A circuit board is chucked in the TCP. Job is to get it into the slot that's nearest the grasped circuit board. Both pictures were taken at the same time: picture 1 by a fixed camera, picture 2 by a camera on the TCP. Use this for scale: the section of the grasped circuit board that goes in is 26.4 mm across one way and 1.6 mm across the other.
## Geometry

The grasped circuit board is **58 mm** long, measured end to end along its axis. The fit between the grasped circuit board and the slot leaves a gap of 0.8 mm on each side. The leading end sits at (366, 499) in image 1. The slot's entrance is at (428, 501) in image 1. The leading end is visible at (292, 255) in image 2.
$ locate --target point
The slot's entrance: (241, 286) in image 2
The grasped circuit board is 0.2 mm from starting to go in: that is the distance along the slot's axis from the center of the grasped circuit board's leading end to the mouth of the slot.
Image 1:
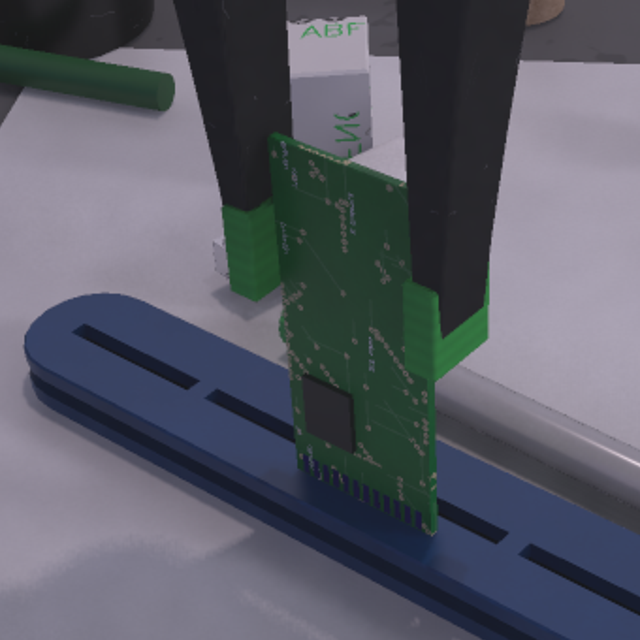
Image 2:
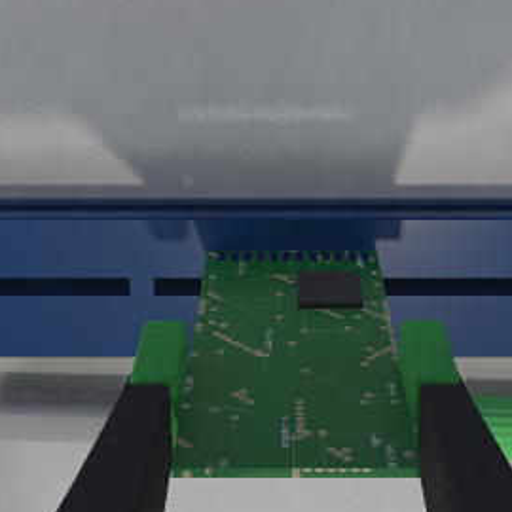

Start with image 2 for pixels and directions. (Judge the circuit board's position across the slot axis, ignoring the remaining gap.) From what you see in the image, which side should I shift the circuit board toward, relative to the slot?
The left

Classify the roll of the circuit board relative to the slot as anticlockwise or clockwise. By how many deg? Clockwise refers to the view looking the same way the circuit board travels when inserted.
0.0°

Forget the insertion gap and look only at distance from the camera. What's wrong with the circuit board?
Too close to the camera.

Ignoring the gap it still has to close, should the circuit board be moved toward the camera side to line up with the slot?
No
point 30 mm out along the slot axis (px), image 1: (424, 342)
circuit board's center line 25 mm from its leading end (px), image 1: (358, 369)
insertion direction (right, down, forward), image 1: [0.08, 0.70, 0.71]
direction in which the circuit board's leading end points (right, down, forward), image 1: [0.08, 0.70, 0.71]
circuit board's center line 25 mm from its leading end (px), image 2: (293, 328)
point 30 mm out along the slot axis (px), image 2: (233, 382)
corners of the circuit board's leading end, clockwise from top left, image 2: (207, 250), (376, 250), (376, 260), (207, 260)
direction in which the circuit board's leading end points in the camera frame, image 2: [0.00, -0.40, 0.92]
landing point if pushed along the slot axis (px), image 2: (292, 255)
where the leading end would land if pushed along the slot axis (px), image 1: (366, 500)

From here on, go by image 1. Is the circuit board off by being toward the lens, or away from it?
Away from the lens, 0.9 mm.
